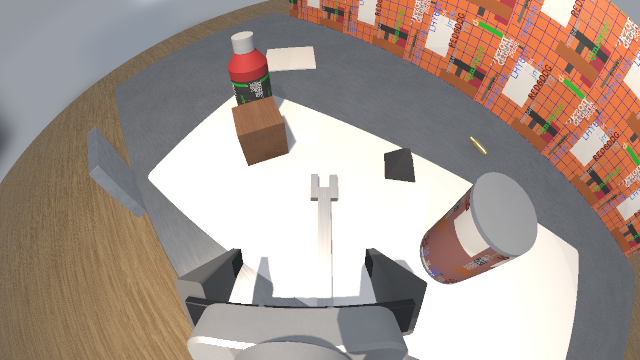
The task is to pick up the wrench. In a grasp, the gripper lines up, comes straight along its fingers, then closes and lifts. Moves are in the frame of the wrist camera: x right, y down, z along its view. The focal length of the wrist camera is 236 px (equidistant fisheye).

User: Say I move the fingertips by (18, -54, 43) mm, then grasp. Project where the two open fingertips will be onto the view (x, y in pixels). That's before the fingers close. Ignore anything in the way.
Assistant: (272, 187) and (375, 186)

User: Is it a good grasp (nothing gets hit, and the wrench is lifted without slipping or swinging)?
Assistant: No

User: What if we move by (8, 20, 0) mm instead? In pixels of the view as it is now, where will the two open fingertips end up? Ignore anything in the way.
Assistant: (253, 279) and (373, 278)

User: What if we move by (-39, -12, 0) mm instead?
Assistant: (199, 238) and (316, 241)

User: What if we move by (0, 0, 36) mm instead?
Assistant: (253, 244) and (357, 244)
